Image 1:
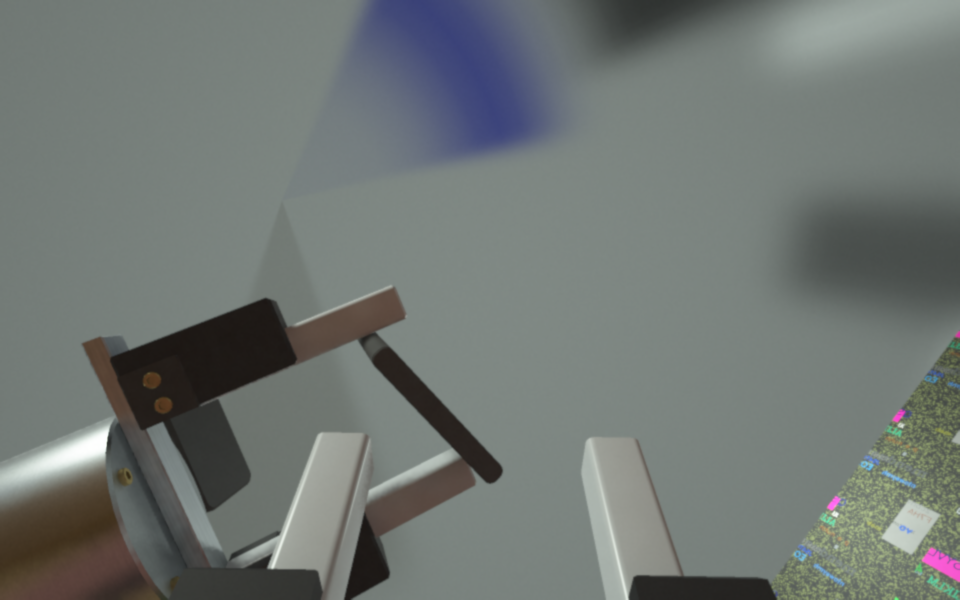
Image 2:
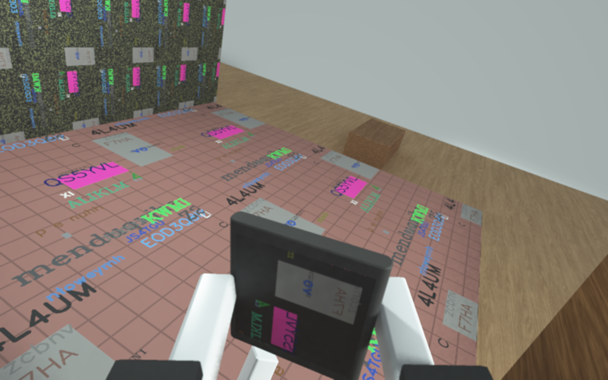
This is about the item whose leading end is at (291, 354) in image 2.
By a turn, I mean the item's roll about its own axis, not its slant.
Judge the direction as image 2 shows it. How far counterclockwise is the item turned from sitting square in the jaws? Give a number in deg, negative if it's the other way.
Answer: -20
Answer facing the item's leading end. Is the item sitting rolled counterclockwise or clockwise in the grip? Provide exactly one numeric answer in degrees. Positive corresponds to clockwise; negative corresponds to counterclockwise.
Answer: -20
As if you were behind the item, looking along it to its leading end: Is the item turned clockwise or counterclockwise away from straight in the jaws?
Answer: clockwise
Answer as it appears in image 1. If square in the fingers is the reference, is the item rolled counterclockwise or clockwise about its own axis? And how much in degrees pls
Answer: counterclockwise, 20°
